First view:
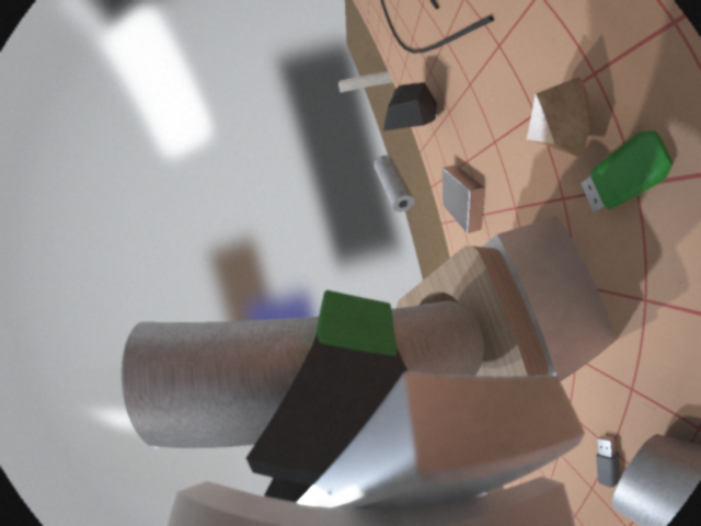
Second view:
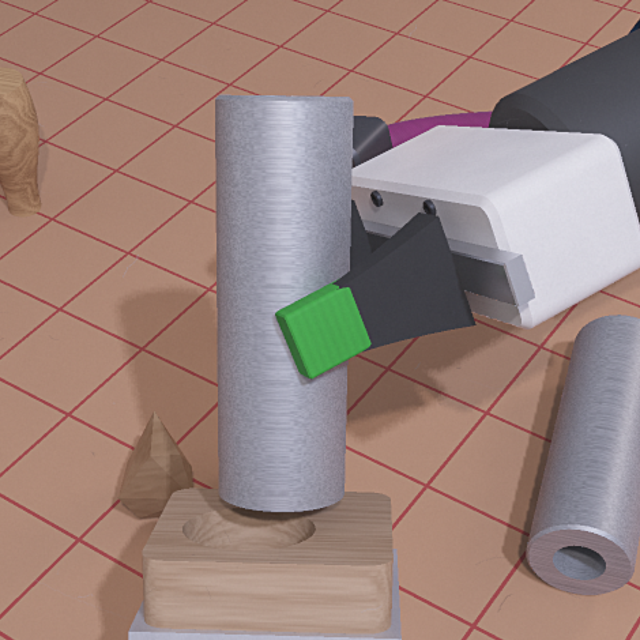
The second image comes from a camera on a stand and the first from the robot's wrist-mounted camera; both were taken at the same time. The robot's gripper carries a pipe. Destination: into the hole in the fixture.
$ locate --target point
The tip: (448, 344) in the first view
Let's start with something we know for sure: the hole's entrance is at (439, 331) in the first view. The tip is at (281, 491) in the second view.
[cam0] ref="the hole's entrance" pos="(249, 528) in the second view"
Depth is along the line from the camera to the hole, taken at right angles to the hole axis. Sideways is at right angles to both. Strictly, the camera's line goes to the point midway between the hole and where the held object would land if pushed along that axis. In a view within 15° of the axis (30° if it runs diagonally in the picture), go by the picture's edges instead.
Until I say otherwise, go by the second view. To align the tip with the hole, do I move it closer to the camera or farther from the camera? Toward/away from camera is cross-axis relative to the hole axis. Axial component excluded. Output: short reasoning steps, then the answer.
The second view: tip at (281, 491), hole at (249, 528)
The first view: tip at (448, 344), hole at (439, 331)
Let g be the gap along the axis, d the offset away from the second view's camera, and s the offset to the right in the second view
s ≈ 9.6 mm
In the second view it looks 10.8 mm out along the axis: 0.95 g + 0.32 d = 10.8
In the first view it looks -3.0 mm out along the axis: 0.72 g - 0.67 d - 0.18 s = -3.0
Solving: g = 7.9 mm, d = 10.4 mm
So: Closer
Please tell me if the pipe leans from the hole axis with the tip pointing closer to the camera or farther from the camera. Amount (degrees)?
Farther, 1°
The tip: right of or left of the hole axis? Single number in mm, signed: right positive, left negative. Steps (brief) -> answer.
Tip at (281, 491), hole at (249, 528)
Gap along the axis ≈ 7.9 mm
Pushed straight in, it lands at (281, 516)
Its miss has a component of 32.5 px right
Scale that way ≈ 3.37 px/mm
Offset = 32.5 / 3.37 = 9.6 mm
So: 9.6
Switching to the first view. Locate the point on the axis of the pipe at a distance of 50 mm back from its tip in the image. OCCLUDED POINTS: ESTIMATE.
(341, 370)
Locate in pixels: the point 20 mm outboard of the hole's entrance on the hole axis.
(407, 338)
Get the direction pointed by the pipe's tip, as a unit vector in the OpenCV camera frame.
[0.90, 0.00, 0.44]
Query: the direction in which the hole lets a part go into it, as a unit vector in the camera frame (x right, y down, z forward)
[0.89, 0.01, 0.45]
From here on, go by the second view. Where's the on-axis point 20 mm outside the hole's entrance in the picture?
(248, 462)
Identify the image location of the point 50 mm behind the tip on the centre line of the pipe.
(282, 325)
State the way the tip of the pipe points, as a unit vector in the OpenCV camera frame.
[-0.01, 0.95, 0.30]
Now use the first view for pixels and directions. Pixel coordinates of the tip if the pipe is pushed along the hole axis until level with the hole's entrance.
(460, 340)
